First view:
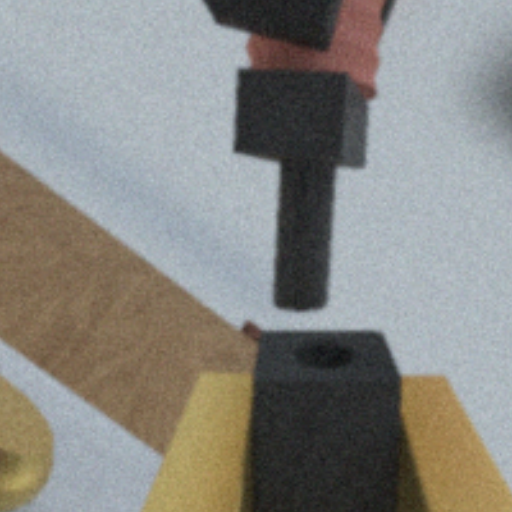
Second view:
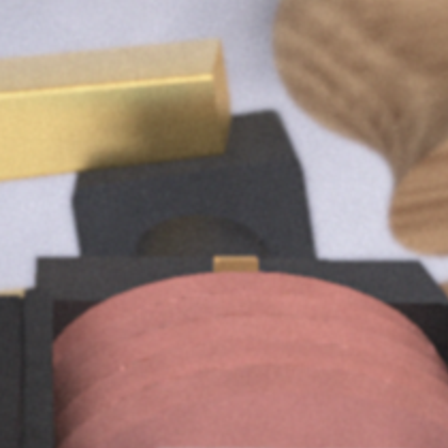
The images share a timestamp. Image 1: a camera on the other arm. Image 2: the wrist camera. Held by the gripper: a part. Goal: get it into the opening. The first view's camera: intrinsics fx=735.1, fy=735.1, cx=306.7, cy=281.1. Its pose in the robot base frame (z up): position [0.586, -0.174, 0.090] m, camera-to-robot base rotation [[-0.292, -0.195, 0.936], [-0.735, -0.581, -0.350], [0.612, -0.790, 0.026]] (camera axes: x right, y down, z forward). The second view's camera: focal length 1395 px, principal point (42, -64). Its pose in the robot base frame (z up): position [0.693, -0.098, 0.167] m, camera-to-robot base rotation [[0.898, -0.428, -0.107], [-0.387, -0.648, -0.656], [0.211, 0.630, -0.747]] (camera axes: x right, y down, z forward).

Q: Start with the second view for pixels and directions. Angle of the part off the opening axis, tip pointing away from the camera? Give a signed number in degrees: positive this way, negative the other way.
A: -3
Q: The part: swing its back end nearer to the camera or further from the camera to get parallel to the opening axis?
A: Nearer
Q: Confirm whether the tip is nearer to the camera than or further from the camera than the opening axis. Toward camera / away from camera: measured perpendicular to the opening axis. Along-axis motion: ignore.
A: Nearer
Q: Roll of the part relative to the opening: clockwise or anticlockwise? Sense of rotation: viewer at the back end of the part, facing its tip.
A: Clockwise
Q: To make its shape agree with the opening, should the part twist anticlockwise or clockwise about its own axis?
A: Anticlockwise
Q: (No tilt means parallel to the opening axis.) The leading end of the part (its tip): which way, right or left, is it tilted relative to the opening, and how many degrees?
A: Left, 5°
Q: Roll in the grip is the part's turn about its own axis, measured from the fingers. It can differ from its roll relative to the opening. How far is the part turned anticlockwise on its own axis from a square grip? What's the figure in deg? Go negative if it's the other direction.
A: 0
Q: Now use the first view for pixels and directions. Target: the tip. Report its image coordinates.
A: (300, 305)
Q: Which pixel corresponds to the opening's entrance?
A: (324, 352)
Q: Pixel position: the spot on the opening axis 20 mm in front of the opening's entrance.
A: (327, 207)
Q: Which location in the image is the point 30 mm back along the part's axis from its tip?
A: (313, 79)
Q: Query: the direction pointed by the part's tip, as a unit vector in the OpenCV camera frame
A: [-0.06, 0.99, 0.12]
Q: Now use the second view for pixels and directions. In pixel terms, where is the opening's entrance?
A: (198, 263)
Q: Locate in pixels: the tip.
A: (198, 250)
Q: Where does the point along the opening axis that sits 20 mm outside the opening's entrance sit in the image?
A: (206, 337)
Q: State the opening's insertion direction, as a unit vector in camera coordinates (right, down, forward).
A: [0.08, -0.08, 0.99]
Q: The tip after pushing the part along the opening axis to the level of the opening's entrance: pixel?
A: (196, 230)
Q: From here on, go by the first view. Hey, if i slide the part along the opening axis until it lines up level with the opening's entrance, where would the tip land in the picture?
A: (299, 352)
